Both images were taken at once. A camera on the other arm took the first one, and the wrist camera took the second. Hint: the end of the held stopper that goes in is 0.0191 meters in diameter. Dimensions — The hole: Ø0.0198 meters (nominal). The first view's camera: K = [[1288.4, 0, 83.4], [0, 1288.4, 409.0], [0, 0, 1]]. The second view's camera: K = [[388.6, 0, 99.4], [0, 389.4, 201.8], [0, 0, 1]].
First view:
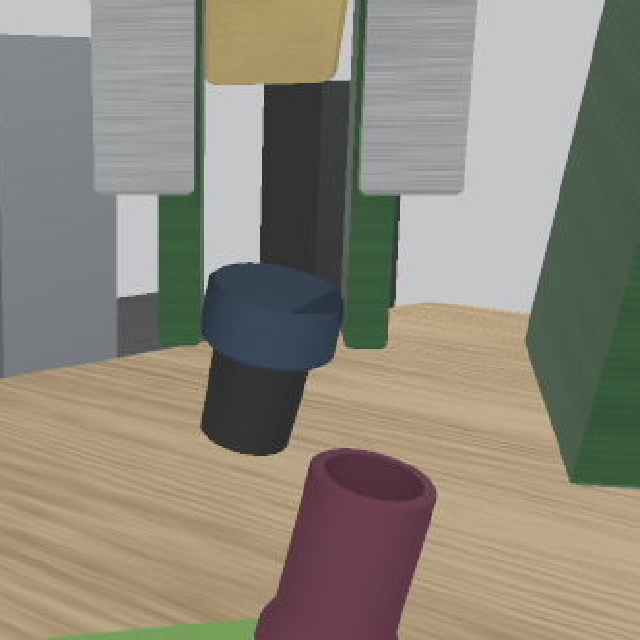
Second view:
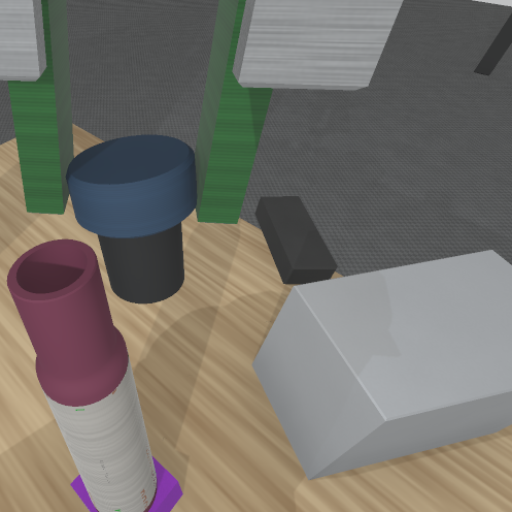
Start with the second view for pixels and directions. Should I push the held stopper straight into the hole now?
Not yet. Tilt the held stopper's tail end 3° closer to the camera, pivoting on its leading end. Shift the held stopper 23.0 mm left and 14.1 mm farther from the camera. Then slide it straight in.
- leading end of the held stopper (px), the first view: (244, 432)
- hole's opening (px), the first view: (373, 476)
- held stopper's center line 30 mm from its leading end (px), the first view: (276, 296)
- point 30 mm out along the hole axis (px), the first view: (413, 335)
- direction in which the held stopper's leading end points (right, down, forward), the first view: [-0.15, 0.88, 0.46]
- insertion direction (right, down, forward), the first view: [-0.15, 0.90, 0.41]
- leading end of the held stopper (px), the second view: (146, 277)
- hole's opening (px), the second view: (51, 267)
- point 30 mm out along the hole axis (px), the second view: (19, 170)
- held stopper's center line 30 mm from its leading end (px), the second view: (128, 165)
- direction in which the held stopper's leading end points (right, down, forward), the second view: [0.18, 0.87, 0.47]
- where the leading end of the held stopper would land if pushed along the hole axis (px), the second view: (147, 279)
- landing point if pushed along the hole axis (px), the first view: (243, 435)
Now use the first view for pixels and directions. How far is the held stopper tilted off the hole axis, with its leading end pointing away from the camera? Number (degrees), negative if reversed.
3
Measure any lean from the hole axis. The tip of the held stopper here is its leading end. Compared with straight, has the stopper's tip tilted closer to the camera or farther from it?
Farther from the camera.
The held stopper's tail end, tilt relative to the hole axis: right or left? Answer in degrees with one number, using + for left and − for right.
0
